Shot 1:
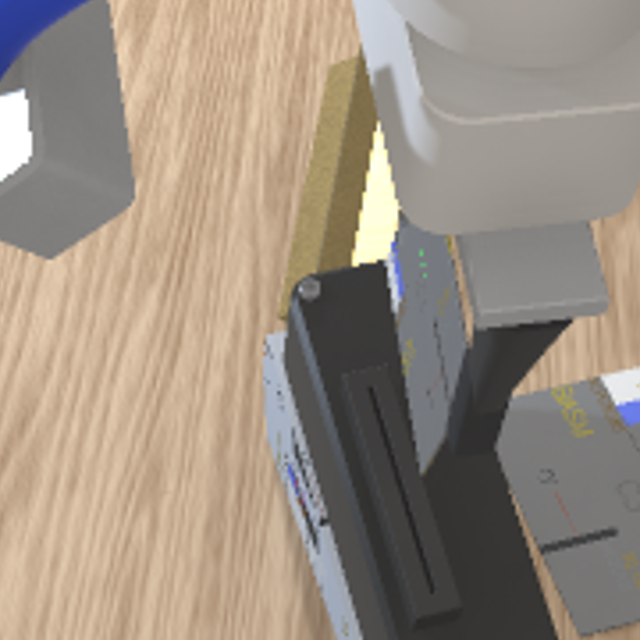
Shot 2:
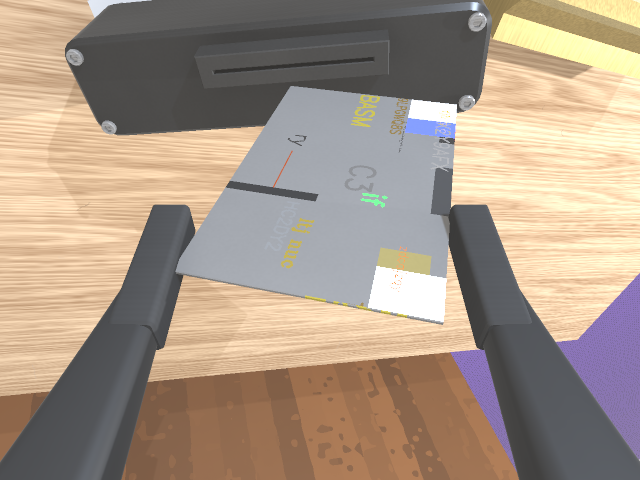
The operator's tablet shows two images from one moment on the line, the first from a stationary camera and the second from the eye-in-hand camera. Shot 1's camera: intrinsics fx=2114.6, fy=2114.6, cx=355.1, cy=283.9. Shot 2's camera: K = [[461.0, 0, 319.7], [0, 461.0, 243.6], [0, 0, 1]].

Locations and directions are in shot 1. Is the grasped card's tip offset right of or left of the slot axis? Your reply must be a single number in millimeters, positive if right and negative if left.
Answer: -6
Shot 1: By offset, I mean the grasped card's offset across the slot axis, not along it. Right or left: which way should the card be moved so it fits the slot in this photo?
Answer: right
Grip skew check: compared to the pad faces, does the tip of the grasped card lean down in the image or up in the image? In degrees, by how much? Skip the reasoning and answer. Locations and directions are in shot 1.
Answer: 14 deg up
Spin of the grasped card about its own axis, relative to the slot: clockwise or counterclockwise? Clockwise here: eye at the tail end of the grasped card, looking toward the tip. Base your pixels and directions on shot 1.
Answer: Clockwise
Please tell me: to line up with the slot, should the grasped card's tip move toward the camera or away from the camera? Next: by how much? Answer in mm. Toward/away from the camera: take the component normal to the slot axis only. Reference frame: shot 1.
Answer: 26 mm toward
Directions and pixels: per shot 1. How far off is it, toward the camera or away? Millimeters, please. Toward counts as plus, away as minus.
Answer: -26 mm
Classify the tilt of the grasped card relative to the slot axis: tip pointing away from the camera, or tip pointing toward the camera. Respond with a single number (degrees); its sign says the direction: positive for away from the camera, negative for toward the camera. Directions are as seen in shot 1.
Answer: 10
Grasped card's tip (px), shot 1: (404, 366)
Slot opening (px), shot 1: (401, 487)
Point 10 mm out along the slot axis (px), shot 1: (405, 471)
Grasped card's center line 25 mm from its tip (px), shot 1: (416, 338)
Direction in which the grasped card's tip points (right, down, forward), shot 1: [-0.09, 0.29, 0.95]
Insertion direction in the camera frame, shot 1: [-0.08, 0.47, 0.88]
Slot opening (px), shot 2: (291, 66)
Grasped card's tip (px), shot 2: (371, 96)
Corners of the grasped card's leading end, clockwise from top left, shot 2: (295, 86), (452, 103), (451, 106), (295, 88)
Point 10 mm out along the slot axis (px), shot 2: (288, 80)
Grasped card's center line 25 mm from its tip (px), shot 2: (357, 135)
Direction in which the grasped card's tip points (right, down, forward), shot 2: [0.24, -0.67, 0.70]
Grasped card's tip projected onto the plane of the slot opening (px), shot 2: (370, 80)
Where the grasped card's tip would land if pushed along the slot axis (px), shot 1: (400, 385)
